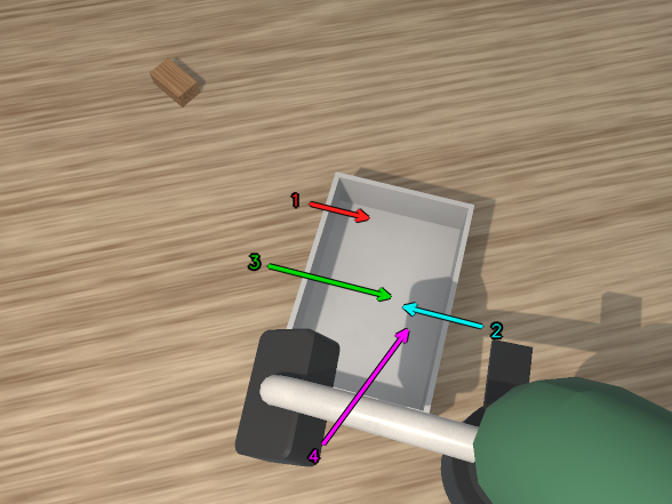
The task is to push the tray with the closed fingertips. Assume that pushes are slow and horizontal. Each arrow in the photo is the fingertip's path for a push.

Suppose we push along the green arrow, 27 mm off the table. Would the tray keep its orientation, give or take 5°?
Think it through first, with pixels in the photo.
The push goes from (269, 266) to (388, 296).
In the photo, it goes mostly right.
The center of mass is at (377, 298). Projected to the push's height, it's at (377, 293).
The push's line passes through the center of mass.
Pushing right, through the center of mass, slides it with almost no turn.
Answer: Yes
